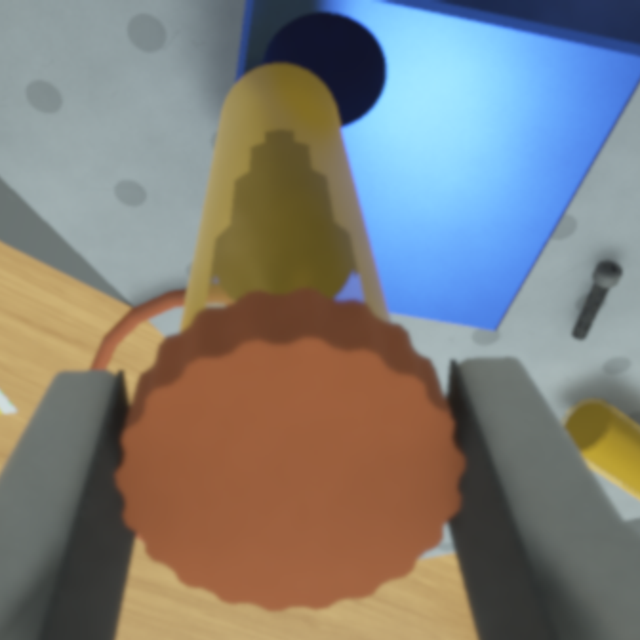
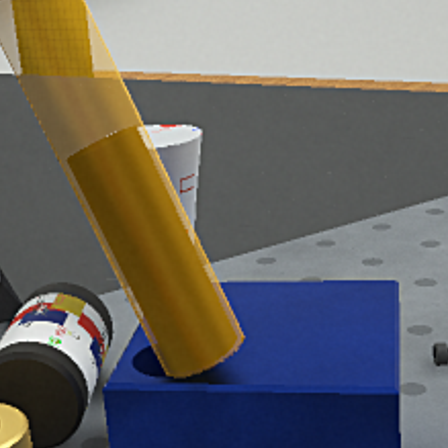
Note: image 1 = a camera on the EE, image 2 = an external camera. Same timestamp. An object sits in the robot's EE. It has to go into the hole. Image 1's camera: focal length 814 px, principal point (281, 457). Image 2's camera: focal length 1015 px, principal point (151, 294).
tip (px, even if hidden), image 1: (279, 127)
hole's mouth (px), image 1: (324, 74)
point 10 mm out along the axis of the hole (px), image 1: (322, 103)
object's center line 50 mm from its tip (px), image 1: (281, 206)
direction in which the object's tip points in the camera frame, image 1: [-0.01, -0.59, 0.80]
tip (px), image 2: (205, 356)
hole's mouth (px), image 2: (174, 358)
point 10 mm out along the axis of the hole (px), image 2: (171, 328)
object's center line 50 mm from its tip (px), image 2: (132, 206)
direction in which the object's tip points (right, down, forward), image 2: [0.43, 0.87, 0.24]
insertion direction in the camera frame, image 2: [0.10, 0.92, 0.37]
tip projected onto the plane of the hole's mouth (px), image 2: (206, 369)
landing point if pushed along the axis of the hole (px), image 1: (280, 115)
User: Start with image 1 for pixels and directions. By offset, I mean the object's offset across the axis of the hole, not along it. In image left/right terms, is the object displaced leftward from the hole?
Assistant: Yes
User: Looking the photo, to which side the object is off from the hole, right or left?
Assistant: Left
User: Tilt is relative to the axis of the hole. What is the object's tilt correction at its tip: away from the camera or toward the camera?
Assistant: The tip needs 21° toward the camera.
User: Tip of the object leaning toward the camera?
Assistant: No
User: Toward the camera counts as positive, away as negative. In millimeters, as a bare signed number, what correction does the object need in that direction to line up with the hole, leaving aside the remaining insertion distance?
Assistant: 11
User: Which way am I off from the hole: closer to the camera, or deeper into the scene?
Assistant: Deeper into the scene.
